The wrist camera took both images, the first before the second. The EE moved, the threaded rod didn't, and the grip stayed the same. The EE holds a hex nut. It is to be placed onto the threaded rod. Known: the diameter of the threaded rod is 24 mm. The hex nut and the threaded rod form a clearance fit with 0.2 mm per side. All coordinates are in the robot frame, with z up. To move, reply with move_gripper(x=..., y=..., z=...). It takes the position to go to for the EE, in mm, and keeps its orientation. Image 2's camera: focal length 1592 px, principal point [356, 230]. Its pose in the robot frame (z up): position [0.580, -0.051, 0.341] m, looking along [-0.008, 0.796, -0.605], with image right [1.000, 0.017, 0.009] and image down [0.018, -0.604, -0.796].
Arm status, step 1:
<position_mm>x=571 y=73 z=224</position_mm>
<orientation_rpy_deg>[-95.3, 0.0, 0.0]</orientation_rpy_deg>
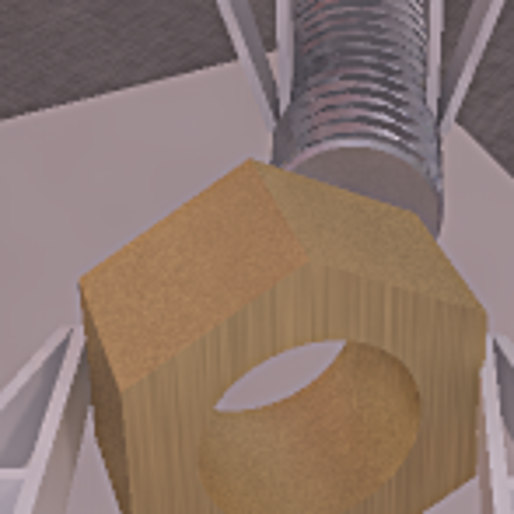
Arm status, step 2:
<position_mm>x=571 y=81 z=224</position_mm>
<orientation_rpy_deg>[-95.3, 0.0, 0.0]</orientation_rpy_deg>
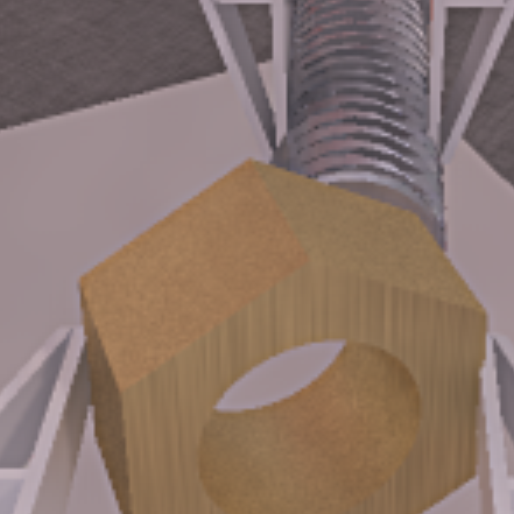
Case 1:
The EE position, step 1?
x=571 y=73 z=224

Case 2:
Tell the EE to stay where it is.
move_gripper(x=571, y=81, z=224)

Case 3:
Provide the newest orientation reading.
[-95.3, 0.0, 0.0]

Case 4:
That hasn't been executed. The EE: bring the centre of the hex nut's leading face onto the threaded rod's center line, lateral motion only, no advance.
move_gripper(x=582, y=81, z=219)
